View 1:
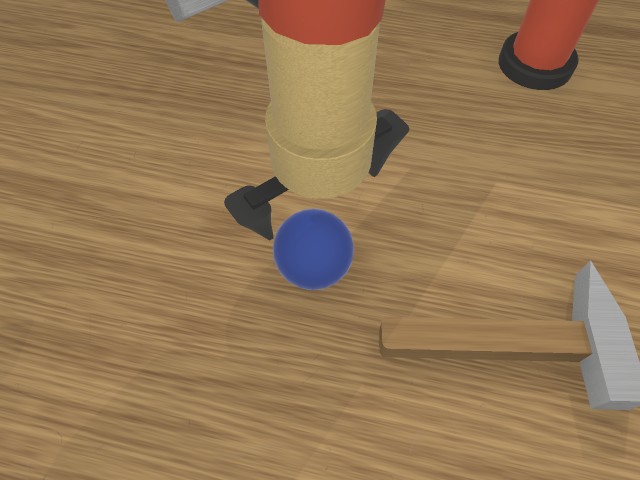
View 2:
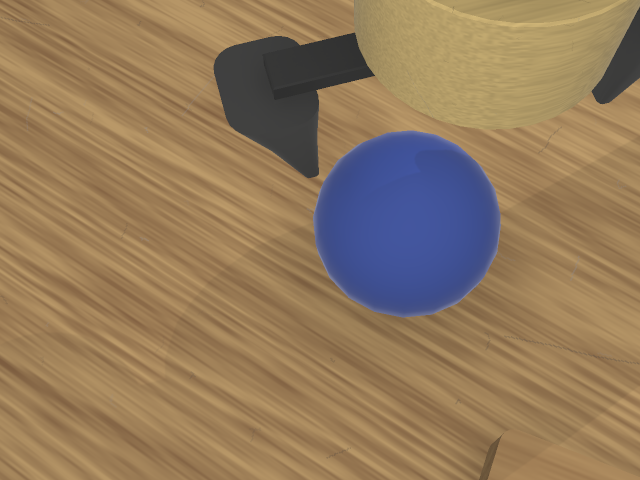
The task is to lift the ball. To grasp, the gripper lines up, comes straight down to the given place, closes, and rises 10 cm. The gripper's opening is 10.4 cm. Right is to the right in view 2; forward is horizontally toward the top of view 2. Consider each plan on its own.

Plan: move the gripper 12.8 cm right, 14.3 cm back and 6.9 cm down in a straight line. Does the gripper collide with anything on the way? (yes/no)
yes

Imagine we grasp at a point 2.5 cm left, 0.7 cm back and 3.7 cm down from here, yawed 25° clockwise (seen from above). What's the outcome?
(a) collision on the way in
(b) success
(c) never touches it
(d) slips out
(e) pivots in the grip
b

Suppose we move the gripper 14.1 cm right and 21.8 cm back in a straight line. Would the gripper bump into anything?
No
